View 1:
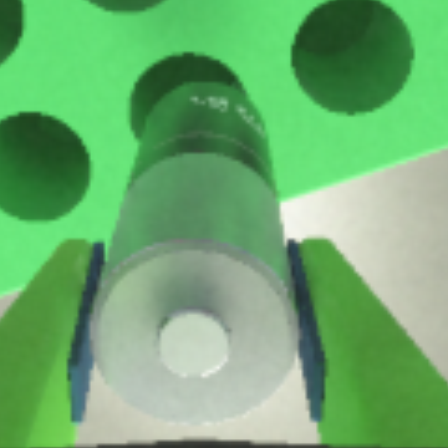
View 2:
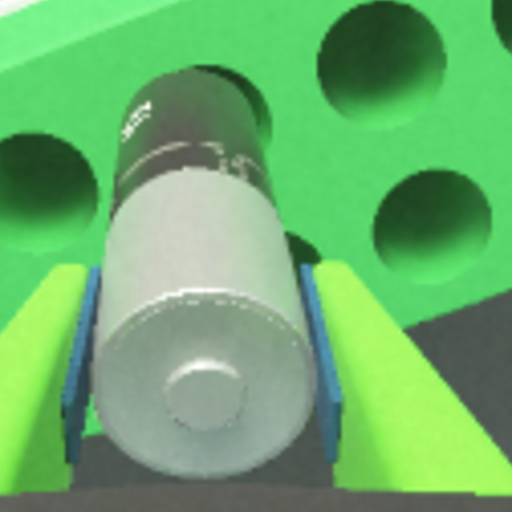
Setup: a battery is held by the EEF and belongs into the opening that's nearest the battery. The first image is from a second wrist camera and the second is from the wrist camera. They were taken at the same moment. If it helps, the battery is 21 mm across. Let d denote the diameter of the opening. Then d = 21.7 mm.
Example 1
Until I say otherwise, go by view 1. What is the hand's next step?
Tilt the battery's rear end 2 deg to the far side, pivoting on its tip. Move the battery 3.2 mm left and 1.9 mm to the near side. Then guide it straight in.
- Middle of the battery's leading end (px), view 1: (205, 141)
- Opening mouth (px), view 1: (189, 112)
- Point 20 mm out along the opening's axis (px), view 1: (184, 148)
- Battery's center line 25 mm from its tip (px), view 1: (202, 190)
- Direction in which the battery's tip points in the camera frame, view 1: [0.03, -0.36, 0.93]
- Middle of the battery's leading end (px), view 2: (188, 134)
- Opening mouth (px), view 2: (206, 129)
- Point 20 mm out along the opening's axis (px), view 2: (211, 169)
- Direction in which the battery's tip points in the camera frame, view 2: [-0.02, -0.43, 0.90]
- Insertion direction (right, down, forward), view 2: [-0.03, -0.40, 0.92]
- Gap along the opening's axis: 10.0 mm
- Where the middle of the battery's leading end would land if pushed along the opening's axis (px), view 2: (187, 116)
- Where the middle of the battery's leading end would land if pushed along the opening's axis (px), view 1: (206, 124)
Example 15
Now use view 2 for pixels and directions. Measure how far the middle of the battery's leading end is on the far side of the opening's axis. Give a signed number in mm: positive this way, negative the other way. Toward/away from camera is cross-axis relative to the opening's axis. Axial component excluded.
-2.5
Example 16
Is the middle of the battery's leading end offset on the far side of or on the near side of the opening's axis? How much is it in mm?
Near side, 2.5 mm
